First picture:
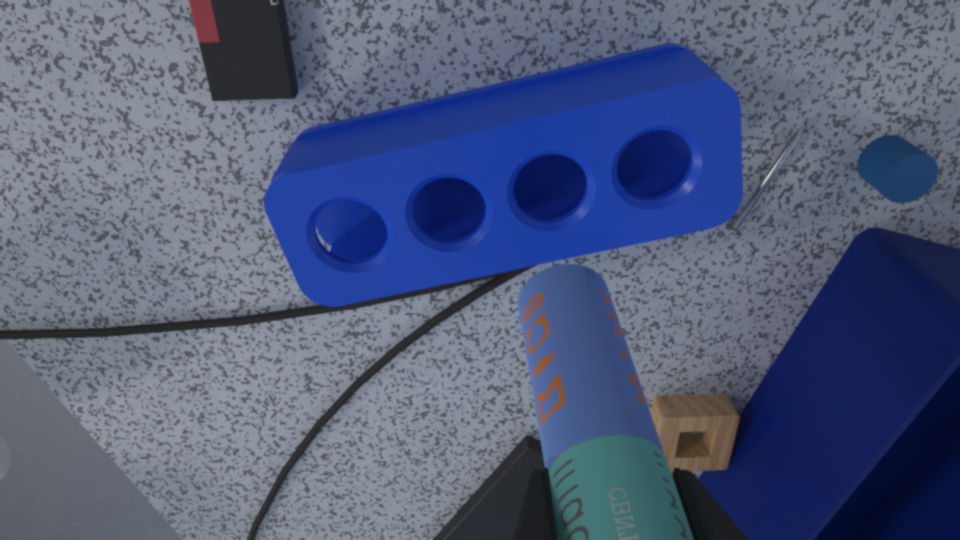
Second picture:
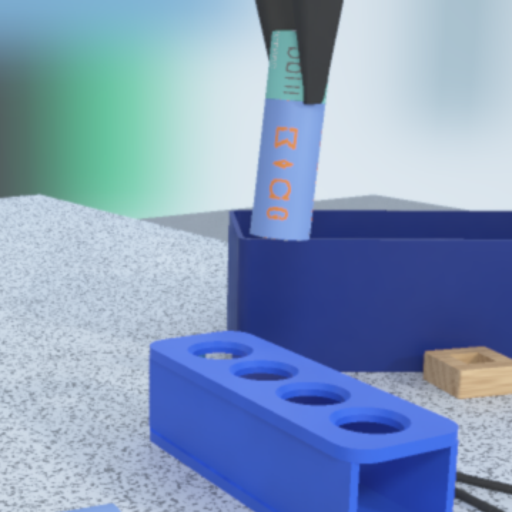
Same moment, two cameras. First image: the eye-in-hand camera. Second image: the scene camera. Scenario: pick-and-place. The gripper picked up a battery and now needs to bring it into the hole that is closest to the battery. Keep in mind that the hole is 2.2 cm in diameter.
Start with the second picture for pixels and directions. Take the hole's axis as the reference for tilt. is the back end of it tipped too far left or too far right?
right

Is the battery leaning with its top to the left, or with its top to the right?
Top to the right

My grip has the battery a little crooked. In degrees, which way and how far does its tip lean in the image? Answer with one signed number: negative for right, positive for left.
4.7°

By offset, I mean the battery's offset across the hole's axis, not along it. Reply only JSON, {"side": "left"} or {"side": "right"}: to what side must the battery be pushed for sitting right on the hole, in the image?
{"side": "left"}

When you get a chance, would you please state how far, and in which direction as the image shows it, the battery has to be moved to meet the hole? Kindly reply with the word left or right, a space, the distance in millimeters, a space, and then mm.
left 4 mm

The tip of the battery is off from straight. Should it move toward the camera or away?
away

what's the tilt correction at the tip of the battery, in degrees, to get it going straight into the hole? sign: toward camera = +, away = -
-4.3°

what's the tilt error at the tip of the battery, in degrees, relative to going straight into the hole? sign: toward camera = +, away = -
+4.3°

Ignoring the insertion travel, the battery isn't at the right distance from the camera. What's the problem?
It's too close to the camera.

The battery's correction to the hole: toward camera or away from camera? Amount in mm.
Away from camera, 2 mm.
